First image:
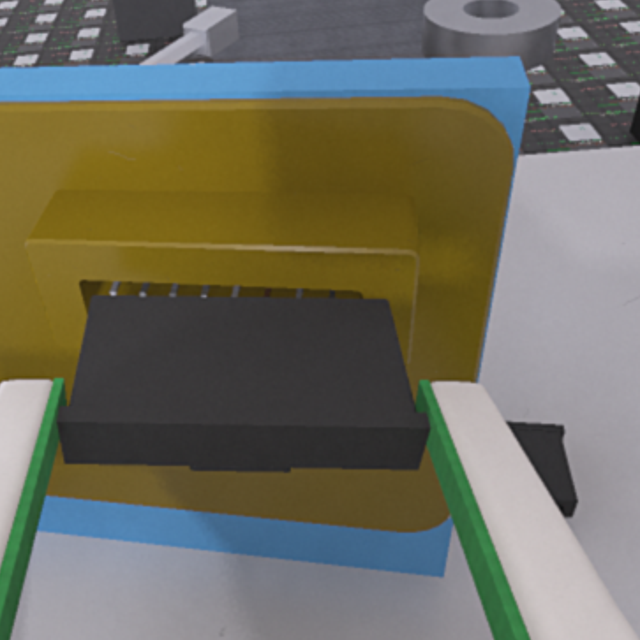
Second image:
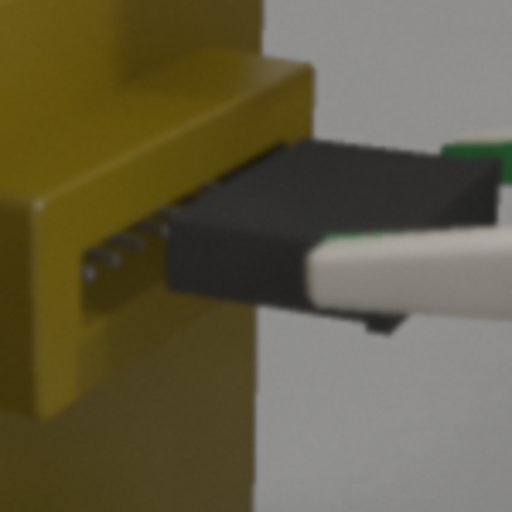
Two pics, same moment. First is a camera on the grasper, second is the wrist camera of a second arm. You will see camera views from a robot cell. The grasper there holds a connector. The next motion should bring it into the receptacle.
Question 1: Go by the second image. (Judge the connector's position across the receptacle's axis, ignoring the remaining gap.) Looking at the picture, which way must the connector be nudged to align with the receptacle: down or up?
Down

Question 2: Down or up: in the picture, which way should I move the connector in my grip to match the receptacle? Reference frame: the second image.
down

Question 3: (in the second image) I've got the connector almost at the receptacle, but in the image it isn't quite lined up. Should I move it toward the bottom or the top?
bottom

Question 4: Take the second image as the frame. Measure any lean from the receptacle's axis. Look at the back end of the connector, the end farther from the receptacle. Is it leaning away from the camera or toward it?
Away

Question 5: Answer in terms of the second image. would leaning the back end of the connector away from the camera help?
no

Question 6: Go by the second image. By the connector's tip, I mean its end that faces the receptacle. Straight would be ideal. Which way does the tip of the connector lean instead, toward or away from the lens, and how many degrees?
Toward the lens, 8°

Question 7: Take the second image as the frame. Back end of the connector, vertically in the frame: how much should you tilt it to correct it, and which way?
3°, down

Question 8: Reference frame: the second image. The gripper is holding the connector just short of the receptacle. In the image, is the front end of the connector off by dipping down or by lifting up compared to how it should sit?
down

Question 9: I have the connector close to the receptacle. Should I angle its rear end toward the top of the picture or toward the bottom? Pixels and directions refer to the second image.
Bottom

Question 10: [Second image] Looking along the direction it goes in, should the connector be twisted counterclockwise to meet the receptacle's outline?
Yes.

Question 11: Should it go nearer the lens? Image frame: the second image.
Yes

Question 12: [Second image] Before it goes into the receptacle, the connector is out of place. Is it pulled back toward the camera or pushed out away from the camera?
Pushed out
